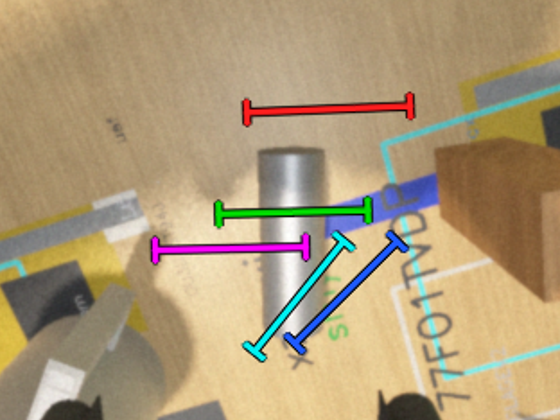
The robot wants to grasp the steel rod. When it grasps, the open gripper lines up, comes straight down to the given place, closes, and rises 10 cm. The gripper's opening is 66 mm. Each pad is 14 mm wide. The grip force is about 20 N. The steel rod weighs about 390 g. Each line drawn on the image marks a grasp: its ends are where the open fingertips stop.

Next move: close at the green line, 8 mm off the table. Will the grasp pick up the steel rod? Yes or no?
Yes
